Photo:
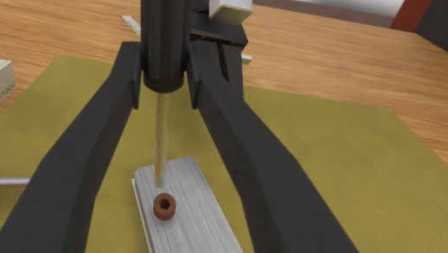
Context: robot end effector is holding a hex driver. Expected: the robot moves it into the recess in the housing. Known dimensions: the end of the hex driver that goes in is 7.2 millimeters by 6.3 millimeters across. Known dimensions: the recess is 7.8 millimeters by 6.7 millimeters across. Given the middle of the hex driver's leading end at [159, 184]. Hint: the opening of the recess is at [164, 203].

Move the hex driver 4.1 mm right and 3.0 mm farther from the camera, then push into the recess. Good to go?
Not yet. Tilt the hex driver's rear end 3° closer to the camera, pivoting on its tip. Twist it 6° clockwise, as seen from its rear end. Then make that move, and guide it straight in.
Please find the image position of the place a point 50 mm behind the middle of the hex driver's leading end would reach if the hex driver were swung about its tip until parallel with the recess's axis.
[163, 124]
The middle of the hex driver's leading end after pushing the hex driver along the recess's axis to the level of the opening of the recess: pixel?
[158, 207]
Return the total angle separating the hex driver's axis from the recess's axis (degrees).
4°
